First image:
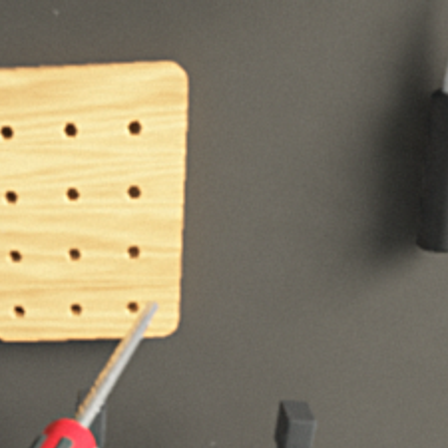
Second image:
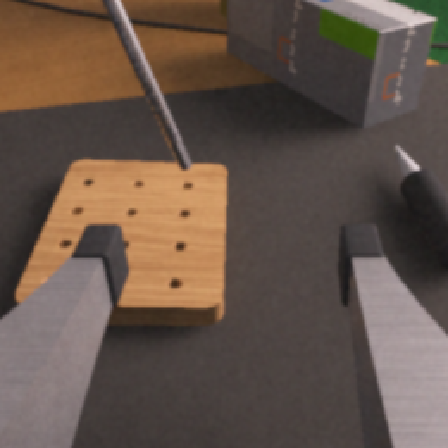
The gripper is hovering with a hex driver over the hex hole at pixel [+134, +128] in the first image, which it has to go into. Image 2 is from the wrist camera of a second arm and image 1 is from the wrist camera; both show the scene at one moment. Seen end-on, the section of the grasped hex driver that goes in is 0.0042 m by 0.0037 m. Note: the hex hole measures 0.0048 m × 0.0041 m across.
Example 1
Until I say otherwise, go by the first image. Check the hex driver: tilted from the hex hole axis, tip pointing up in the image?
yes

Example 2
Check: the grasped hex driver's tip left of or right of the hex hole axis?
right

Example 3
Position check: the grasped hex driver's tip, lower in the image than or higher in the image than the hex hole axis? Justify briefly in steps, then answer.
Tip at [152, 306], hex hole at [134, 128]
Gap along the axis ≈ 36.5 mm
Pushed straight in, it lands at [142, 267]
Its miss has a component of 139.3 px down in the image
Scale that way ≈ 3.16 px/mm
Offset = 139.3 / 3.16 = 44.1 mm
Final answer: lower

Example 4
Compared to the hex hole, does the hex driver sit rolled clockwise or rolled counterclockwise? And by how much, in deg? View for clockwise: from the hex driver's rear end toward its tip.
Unclear from this view: probably between 29° clockwise and 5° counterclockwise. A closer look or another angle would help.
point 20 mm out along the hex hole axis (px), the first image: [139, 140]
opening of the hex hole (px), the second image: [187, 185]
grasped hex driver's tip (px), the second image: [186, 167]
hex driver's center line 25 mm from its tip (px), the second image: [155, 99]
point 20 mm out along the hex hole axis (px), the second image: [186, 142]
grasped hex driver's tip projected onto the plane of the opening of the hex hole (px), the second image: [187, 255]

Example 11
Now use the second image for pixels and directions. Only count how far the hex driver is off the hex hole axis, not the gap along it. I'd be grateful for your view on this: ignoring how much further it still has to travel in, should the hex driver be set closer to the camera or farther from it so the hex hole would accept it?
farther

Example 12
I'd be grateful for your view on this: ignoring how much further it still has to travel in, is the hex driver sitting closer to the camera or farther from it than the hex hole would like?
closer
